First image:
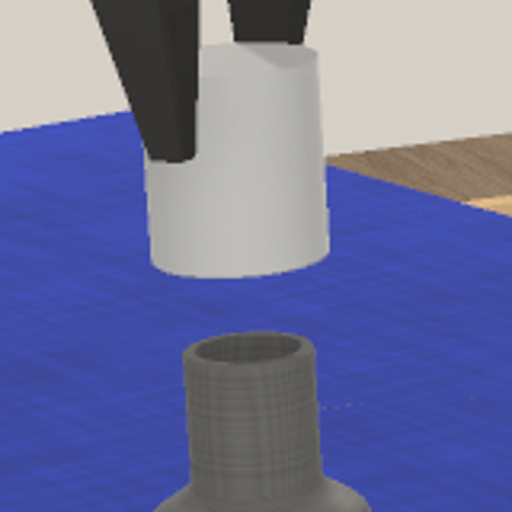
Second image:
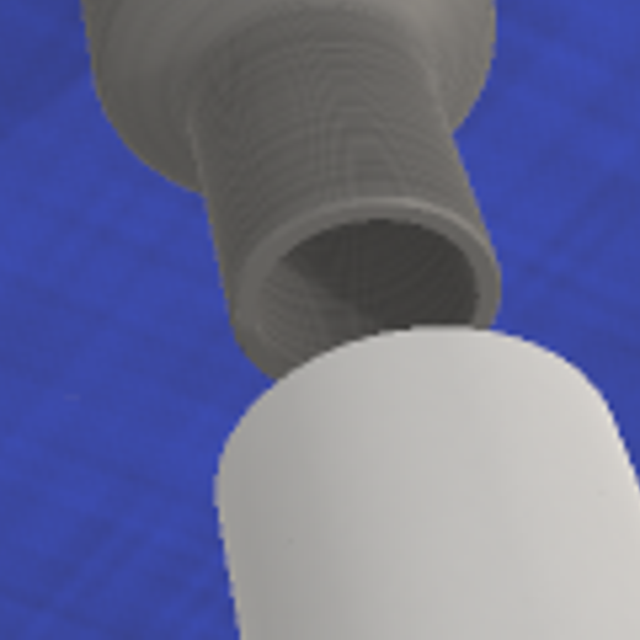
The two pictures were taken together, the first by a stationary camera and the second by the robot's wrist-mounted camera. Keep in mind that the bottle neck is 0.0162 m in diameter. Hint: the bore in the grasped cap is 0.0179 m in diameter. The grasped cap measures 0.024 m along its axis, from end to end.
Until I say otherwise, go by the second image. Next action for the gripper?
It's lined up and straight, so guide it straight on.
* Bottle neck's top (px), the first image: (248, 348)
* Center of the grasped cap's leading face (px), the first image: (240, 257)
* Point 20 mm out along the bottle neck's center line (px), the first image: (237, 188)
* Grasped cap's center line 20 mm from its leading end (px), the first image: (230, 95)
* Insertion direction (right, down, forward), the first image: [0.05, 0.97, 0.23]
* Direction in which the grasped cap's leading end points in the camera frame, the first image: [0.05, 0.97, 0.23]
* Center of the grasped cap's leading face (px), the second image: (415, 471)
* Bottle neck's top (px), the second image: (366, 304)
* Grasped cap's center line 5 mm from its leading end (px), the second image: (439, 555)
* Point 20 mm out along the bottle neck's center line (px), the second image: (457, 622)
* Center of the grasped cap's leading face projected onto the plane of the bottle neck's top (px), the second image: (367, 301)
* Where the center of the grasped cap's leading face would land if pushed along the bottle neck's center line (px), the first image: (246, 347)
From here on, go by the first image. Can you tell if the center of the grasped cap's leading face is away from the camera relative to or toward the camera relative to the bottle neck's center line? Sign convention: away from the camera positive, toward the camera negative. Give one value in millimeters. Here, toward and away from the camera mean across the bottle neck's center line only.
0
